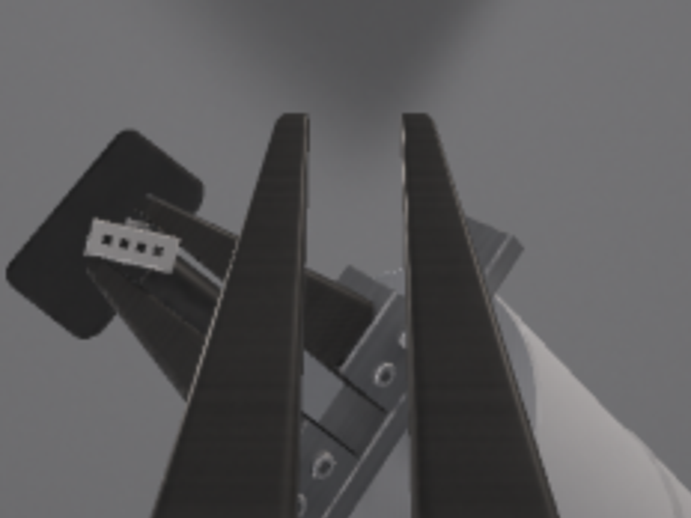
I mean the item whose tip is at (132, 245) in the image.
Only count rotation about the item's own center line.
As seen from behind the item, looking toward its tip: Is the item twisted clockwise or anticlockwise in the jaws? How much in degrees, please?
clockwise, 24.5°
